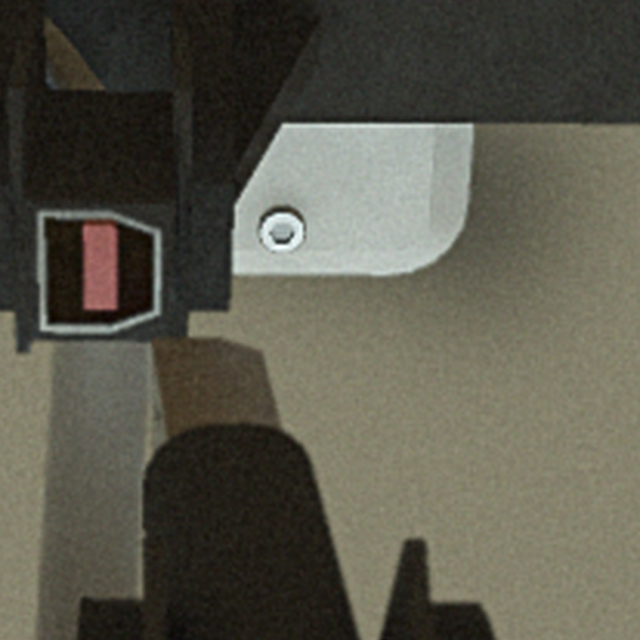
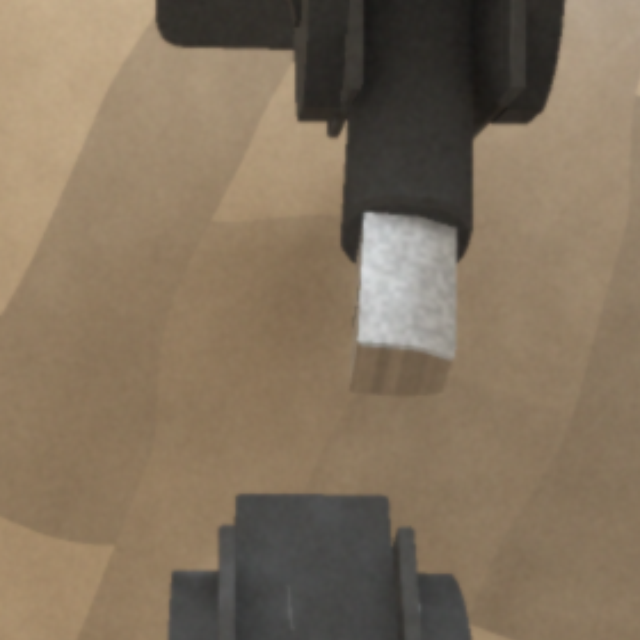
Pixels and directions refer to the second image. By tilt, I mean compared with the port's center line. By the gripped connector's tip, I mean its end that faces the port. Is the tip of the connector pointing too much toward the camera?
No
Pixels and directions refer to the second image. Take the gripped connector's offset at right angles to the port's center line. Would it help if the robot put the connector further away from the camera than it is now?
Yes
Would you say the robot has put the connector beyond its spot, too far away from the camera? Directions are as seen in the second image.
No
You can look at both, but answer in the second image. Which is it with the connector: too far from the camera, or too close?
Too close to the camera, 2.3 mm.
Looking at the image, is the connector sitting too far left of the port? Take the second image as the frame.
No
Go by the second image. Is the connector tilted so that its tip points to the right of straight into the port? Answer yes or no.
no
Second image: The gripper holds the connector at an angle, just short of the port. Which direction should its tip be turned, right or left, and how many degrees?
Right, 5 degrees
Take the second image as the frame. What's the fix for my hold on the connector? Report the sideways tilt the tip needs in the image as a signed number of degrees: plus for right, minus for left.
5°
